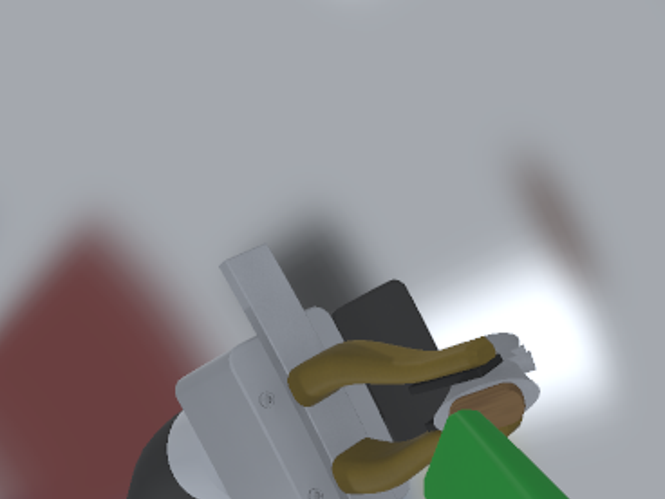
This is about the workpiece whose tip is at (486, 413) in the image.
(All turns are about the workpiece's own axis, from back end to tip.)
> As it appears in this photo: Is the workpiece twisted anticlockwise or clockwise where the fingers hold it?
Clockwise
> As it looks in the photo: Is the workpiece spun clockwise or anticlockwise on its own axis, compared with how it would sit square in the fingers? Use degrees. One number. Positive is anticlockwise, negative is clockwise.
-4
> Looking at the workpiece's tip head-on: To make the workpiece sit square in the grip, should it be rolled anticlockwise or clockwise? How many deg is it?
Anticlockwise, 4°
